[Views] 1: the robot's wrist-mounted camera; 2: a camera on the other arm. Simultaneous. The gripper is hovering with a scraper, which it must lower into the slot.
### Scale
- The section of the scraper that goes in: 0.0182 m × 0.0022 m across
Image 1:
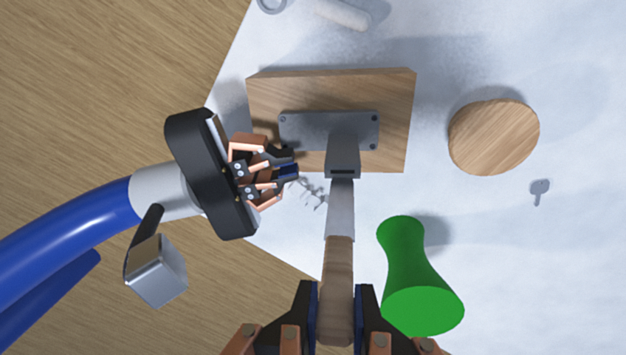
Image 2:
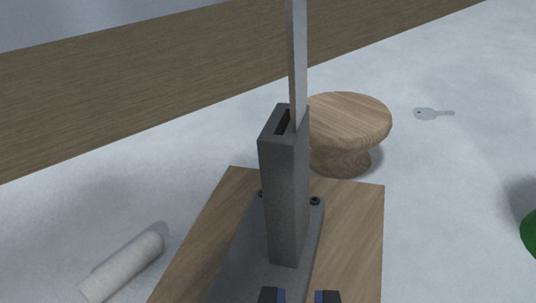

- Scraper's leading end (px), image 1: (342, 178)
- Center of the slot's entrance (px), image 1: (342, 171)
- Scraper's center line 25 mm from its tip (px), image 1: (341, 194)
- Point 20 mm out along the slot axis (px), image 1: (342, 184)
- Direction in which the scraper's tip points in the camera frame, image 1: [0.12, -0.49, 0.87]
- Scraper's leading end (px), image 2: (299, 121)
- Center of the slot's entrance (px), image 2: (284, 121)
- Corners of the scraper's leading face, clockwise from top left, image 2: (302, 110), (305, 111), (295, 133), (292, 133)
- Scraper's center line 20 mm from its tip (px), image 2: (298, 72)
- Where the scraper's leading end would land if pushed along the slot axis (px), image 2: (299, 122)
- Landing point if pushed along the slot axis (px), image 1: (342, 177)

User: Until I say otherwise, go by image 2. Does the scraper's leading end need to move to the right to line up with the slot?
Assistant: No

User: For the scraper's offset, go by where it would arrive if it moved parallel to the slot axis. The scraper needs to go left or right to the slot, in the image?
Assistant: Left

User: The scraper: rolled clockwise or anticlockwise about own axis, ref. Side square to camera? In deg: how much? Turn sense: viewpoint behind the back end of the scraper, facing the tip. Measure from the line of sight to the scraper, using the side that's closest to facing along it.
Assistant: 14.0° clockwise

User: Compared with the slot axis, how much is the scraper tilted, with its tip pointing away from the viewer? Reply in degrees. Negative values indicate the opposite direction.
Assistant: 0.9

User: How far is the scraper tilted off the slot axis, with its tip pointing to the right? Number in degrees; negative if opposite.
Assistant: 0.3

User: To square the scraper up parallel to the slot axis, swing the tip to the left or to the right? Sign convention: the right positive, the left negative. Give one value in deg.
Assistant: -0.3

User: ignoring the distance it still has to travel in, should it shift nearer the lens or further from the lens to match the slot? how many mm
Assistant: further from the lens, 1.3 mm

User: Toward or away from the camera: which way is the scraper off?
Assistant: Toward the camera
